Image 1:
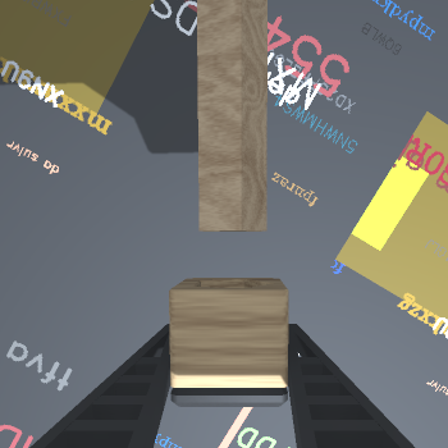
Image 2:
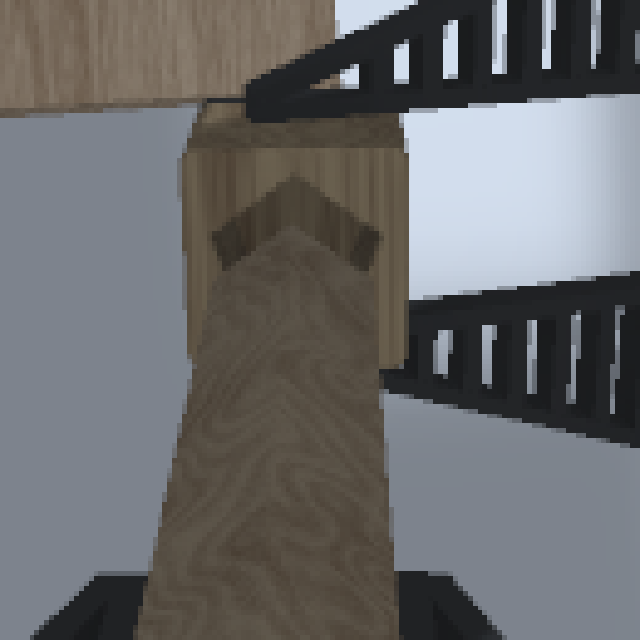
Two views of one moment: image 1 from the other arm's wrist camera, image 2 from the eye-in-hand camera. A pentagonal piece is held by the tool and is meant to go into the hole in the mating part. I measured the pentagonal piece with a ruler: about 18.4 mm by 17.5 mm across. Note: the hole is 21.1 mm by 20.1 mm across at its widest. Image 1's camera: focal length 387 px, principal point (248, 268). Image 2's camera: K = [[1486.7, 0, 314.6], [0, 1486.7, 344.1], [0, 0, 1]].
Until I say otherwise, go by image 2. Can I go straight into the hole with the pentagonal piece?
Yes. It's lined up and straight, so slide it straight in.
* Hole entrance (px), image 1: (231, 283)
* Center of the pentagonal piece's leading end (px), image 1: (230, 231)
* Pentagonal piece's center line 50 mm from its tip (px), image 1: (230, 37)
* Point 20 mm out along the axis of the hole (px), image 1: (230, 209)
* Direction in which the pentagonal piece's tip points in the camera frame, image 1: [0.00, 1.00, 0.08]
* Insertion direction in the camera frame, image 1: [0.00, 1.00, 0.08]
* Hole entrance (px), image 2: (295, 263)
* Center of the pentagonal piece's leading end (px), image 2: (292, 303)
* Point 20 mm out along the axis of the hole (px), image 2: (291, 322)
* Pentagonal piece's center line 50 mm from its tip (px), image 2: (278, 515)
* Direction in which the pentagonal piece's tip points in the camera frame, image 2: [0.01, -0.38, 0.92]
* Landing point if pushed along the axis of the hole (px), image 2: (295, 263)
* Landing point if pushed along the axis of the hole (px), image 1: (231, 283)
